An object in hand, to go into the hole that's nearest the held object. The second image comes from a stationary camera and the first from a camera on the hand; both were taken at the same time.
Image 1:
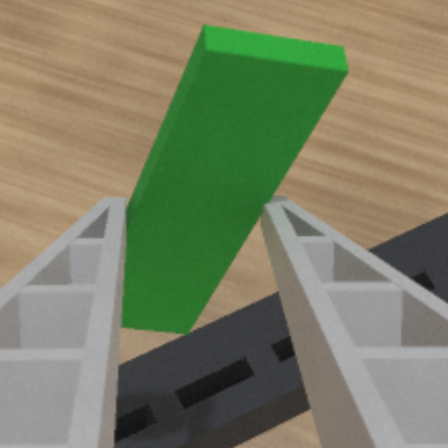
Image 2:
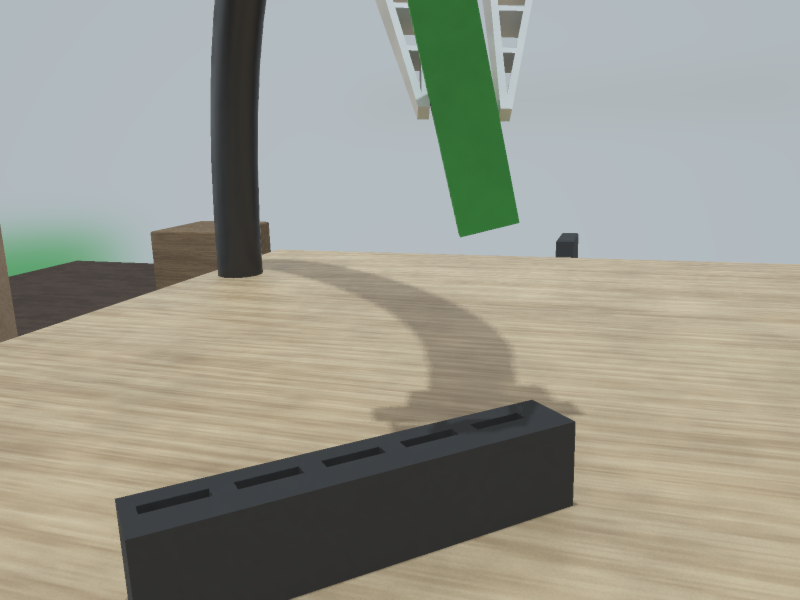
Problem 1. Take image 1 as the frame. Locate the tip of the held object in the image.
[137, 318]

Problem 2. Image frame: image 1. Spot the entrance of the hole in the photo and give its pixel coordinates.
[115, 430]

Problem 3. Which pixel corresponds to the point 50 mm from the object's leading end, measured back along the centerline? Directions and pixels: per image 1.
[201, 194]

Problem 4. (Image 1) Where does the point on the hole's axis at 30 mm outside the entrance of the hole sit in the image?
[116, 398]

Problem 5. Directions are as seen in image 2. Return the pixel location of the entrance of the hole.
[497, 420]

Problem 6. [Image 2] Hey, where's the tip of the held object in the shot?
[488, 228]

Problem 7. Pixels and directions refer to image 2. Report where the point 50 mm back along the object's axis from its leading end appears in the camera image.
[461, 96]

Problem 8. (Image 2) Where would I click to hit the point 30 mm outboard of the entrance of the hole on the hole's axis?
[498, 351]

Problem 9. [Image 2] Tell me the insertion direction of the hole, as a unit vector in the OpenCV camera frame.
[0.03, 0.97, 0.23]

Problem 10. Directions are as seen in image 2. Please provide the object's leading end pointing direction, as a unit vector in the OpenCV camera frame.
[0.24, 0.92, 0.33]

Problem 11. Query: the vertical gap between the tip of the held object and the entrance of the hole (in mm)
79.7 mm

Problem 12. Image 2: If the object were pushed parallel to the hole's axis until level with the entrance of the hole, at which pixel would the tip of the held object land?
[488, 423]

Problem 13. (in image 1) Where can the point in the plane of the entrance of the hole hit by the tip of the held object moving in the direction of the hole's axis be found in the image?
[130, 422]

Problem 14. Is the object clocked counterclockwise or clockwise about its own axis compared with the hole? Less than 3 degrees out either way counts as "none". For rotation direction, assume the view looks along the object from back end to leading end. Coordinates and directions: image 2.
Clockwise

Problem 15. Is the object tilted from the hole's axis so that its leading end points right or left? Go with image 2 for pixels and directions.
Right

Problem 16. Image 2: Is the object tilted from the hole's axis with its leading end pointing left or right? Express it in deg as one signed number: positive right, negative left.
11.2

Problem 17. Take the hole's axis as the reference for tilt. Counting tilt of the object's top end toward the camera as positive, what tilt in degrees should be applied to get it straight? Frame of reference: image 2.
-7.8°

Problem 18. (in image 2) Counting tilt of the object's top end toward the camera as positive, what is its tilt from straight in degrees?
7.8°

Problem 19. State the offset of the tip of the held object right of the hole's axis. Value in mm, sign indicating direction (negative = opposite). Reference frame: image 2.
-3.8

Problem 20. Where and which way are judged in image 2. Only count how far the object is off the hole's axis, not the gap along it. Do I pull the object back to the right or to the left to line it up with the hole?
right

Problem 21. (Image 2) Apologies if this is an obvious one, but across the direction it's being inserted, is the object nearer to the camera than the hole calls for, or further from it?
nearer

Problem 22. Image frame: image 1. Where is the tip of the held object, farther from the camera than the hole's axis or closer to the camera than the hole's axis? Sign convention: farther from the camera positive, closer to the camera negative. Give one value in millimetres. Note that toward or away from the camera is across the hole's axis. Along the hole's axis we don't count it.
2.4

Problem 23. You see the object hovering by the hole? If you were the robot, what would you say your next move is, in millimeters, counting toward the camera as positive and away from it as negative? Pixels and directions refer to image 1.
+2.4 mm
